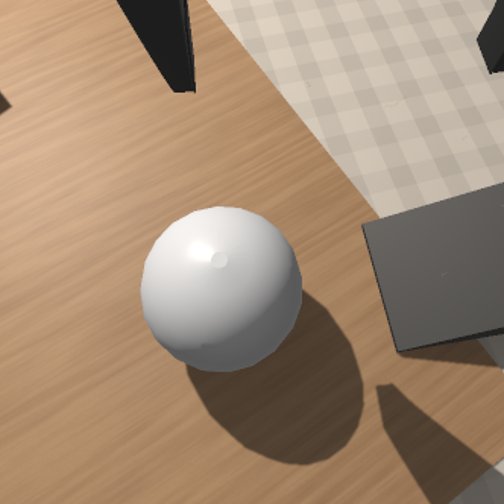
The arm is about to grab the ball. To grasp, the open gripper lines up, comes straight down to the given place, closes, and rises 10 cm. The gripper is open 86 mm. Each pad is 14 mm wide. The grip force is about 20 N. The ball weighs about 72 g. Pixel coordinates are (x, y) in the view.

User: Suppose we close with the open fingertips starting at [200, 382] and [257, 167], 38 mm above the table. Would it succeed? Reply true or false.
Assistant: true
